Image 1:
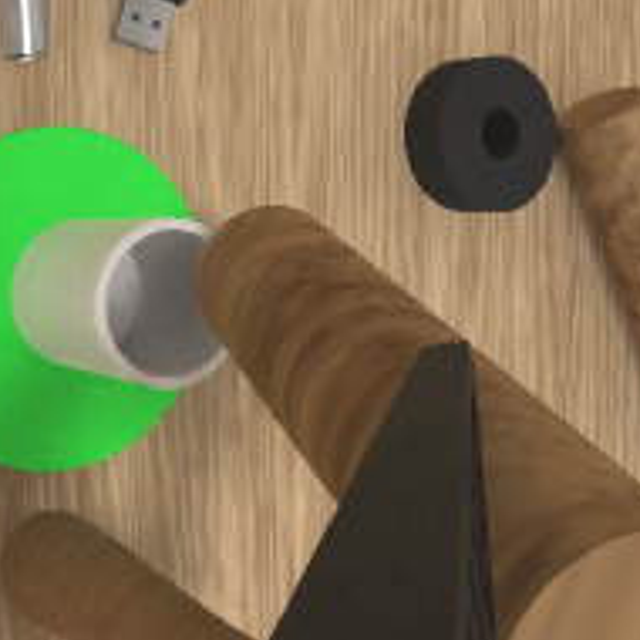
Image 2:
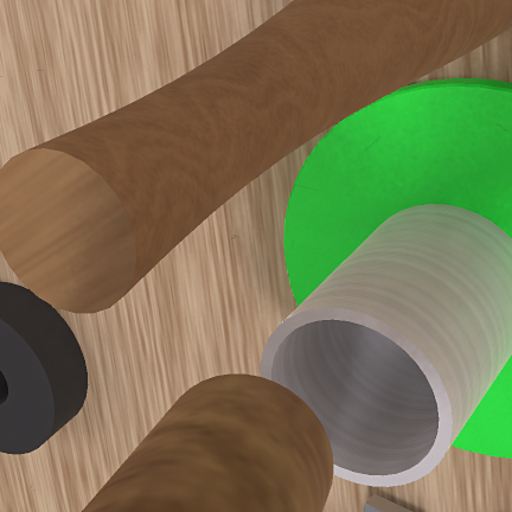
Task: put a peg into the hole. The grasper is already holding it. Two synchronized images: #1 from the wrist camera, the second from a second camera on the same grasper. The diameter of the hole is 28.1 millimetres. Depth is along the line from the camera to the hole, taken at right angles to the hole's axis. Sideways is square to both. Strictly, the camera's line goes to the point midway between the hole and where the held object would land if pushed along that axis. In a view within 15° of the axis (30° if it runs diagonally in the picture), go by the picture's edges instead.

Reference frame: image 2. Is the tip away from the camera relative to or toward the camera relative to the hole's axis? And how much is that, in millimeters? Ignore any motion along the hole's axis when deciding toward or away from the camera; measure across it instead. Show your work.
Image 2: tip at (244, 457), hole at (351, 398)
Image 1: tip at (268, 278), hole at (172, 303)
Let g be the gap along the axis, d the offset away from image 2's camera, and s the offset to the right in image 2
s ≈ -6.4 mm
In image 2 it looks 18.0 mm out along the axis: 0.63 g + 0.77 d + 0.02 s = 18.0
In image 1 it looks -6.8 mm across the axis (down is positive): -0.88 d - 0.47 s = -6.8
Solving: g = 15.2 mm, d = 11.1 mm
=> Away, 11.1 mm

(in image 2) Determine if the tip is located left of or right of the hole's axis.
Left

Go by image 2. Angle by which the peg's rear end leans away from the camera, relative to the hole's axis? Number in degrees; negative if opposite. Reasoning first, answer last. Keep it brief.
If it were straight, the peg would be seen about 45° from end-on
It's seen about 24° from end-on
Its rear end leans 45 - 24 = 21° toward the camera, so its tip points away from the camera
=> -21
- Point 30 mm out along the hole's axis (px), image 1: (256, 314)
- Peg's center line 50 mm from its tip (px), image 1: (358, 373)
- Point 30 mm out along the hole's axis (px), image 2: (266, 501)
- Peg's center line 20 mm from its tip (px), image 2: (215, 507)
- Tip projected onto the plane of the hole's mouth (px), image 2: (286, 411)
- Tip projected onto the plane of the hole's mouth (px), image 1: (226, 275)

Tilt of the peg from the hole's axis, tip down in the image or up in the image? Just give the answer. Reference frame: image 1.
Up

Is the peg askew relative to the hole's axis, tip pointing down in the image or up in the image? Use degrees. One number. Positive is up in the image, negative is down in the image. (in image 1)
+15

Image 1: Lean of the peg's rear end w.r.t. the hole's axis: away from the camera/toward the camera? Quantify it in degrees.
Toward, 15 deg

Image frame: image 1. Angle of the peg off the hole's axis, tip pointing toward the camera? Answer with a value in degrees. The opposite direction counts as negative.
-15

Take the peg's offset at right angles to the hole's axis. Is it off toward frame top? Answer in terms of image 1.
Yes

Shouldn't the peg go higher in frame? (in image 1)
No
